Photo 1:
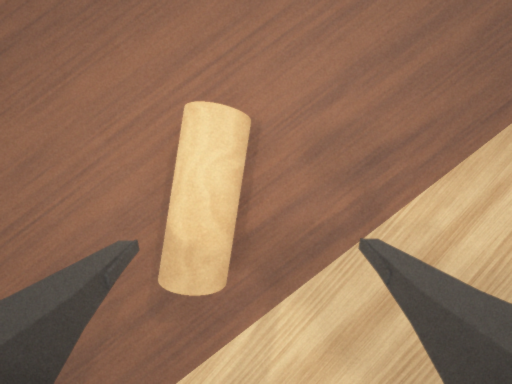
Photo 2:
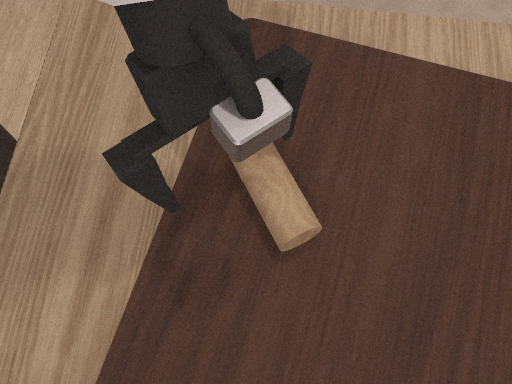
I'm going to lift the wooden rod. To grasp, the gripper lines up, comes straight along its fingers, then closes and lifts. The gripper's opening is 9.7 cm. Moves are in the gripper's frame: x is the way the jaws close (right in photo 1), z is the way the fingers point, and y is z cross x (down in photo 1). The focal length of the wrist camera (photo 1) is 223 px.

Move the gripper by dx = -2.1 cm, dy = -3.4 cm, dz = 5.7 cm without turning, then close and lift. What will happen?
It's held firmly, and lifts cleanly.

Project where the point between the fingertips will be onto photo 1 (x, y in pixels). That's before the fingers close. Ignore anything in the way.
[216, 146]

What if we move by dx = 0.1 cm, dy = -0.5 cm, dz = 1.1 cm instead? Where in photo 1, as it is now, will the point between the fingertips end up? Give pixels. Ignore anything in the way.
[251, 222]

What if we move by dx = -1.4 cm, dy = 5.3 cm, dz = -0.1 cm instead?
[223, 333]
